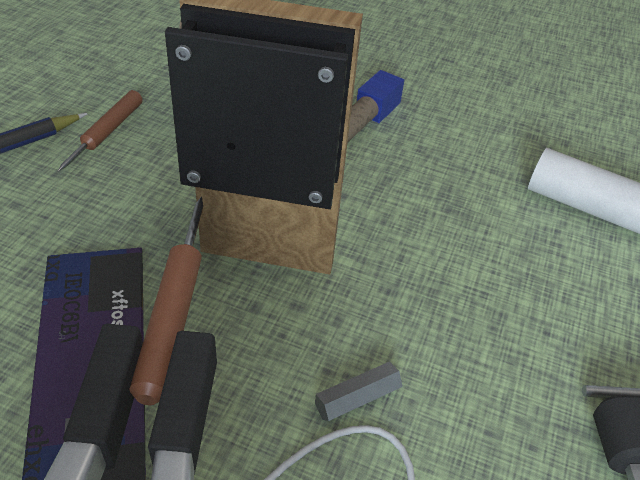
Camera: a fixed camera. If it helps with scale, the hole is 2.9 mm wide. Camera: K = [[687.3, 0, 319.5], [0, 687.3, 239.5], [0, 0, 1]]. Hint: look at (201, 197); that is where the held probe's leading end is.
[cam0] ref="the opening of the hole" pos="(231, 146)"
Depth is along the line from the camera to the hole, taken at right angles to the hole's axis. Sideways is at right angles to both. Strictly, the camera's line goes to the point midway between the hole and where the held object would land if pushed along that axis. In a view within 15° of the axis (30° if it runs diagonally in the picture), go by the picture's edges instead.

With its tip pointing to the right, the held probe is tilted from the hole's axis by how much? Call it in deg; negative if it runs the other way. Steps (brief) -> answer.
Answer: Tip at (201, 197)
50 mm back along its center line: (163, 338)
If it were straight, that would be at (141, 332)
The difference has a component of 22.4 px to the right
At about 4.19 px/mm, that's 22.4 / 4.19 = 5.3 mm
Its tail end leans asin(5.3 / 50) = 6° that way, so its tip points to the left
Answer: -6
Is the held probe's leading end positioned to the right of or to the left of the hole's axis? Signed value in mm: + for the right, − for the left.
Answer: -2.0
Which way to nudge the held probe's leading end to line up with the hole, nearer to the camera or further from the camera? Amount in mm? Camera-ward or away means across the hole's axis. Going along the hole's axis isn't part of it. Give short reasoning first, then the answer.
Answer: Tip at (201, 197), hole at (231, 146)
Gap along the axis ≈ 29.3 mm
Pushed straight in, it lands at (227, 137)
Its miss has a component of 6.8 px nearer to the camera
Scale that way ≈ 2.35 px/mm
Offset = 6.8 / 2.35 = 2.9 mm
Answer: 2.9 mm further
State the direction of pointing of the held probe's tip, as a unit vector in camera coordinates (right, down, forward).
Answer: [0.07, -0.73, 0.68]
